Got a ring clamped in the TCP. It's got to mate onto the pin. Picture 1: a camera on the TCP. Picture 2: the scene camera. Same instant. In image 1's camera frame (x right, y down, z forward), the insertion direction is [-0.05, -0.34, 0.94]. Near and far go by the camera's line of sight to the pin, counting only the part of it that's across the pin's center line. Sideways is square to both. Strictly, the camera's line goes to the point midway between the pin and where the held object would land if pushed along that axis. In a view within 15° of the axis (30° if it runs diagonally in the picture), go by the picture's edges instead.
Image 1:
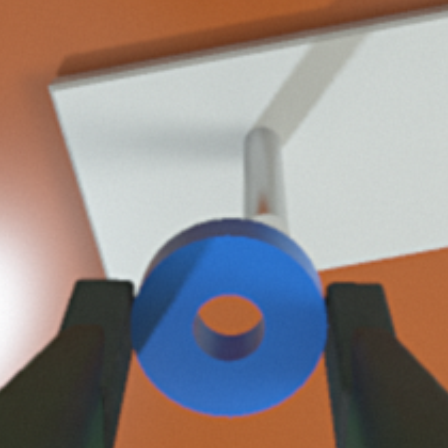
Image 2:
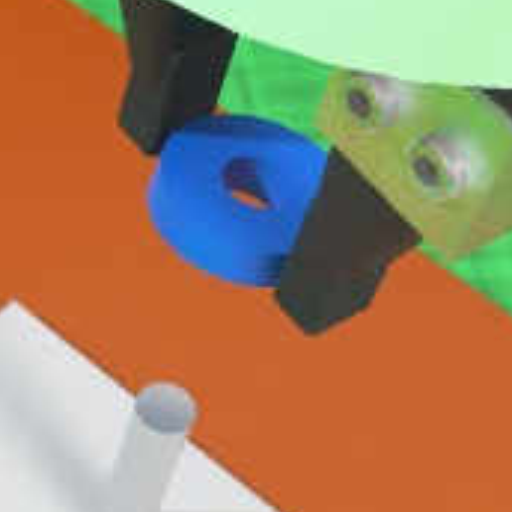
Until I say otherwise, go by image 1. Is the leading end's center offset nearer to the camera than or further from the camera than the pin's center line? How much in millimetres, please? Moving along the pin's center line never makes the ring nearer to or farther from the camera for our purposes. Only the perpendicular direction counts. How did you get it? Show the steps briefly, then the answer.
Image 1: leading end at (231, 303), pin at (266, 235)
Image 2: leading end at (240, 216), pin at (165, 408)
Let g be the gap along the axis, d the offset away from image 1's camera, and s the offset to the right in image 1
s ≈ -4.3 mm
In image 1 it looks 7.0 mm out along the axis: 0.52 g + 0.85 d + 0.03 s = 7.0
In image 2 it looks 21.3 mm out along the axis: 0.56 g - 0.69 d - 0.47 s = 21.3
Solving: g = 25.5 mm, d = -7.2 mm
Answer: Nearer, 7.2 mm

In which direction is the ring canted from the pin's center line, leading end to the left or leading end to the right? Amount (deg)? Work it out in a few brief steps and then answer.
Leading end at (231, 303)
10 mm back along its center line: (226, 353)
If it were straight, that would be at (229, 367)
The difference has a component of 2.2 px to the left
At about 10.51 px/mm, that's 2.2 / 10.51 = 0.2 mm
Its rear end leans asin(0.2 / 10) = 1° that way, so its leading end points to the right
Answer: Right, 1°

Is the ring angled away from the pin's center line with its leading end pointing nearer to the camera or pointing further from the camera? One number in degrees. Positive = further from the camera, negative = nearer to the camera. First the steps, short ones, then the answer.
If it were straight, the ring would be seen about 36° from end-on
It's seen about 27° from end-on
Its rear end leans 36 - 27 = 9° nearer to the camera, so its leading end points further from the camera
Answer: 9
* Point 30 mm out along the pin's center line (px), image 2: (222, 249)
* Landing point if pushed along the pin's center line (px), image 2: (190, 352)
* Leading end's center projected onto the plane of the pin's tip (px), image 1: (234, 189)
